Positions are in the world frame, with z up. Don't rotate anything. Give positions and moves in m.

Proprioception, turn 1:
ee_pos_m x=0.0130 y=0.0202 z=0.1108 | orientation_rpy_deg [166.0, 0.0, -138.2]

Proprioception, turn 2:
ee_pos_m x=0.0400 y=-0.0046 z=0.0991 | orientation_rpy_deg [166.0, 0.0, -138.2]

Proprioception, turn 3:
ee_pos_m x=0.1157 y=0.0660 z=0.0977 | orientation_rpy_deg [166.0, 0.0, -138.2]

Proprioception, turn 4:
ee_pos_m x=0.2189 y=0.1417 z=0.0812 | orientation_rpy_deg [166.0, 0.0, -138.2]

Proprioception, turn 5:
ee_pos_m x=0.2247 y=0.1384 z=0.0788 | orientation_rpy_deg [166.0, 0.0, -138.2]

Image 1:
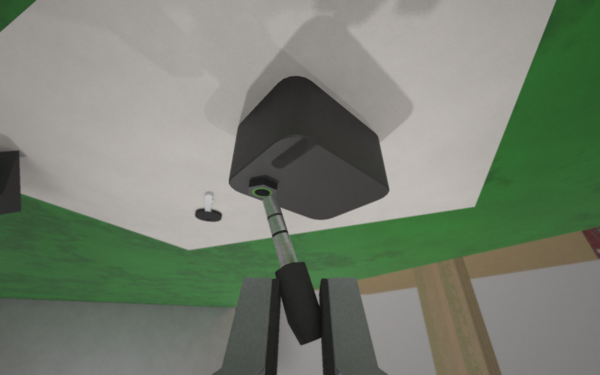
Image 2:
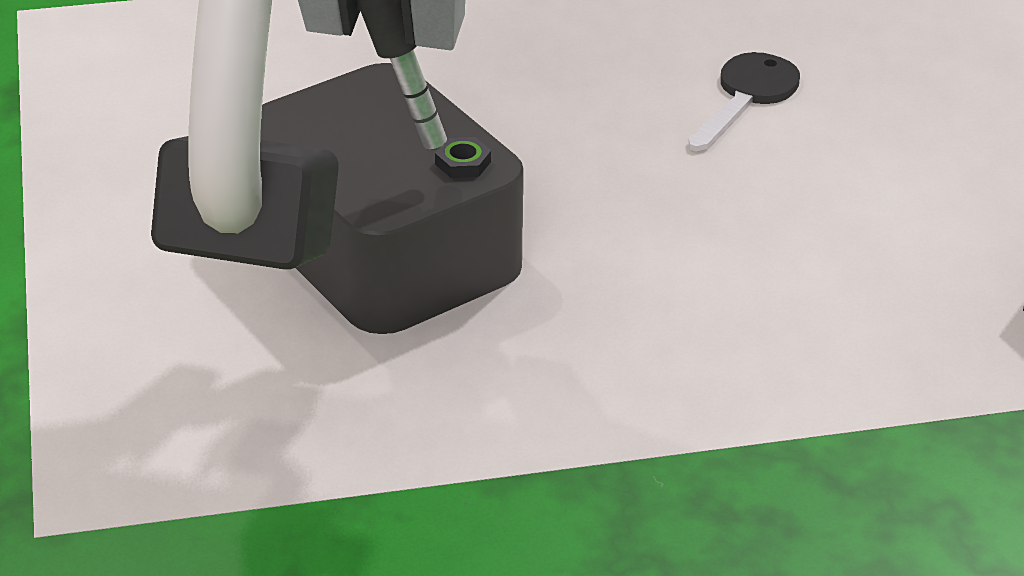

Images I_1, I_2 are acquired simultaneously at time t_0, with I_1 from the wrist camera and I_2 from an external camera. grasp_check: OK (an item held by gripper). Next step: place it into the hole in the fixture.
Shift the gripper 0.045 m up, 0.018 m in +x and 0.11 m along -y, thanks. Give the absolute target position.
x=0.2427 y=0.0284 z=0.1238

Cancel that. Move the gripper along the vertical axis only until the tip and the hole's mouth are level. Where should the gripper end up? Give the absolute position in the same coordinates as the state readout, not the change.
x=0.2247 y=0.1384 z=0.0713

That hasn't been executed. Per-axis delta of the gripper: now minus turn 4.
x=0.0058 y=-0.0033 z=-0.0024
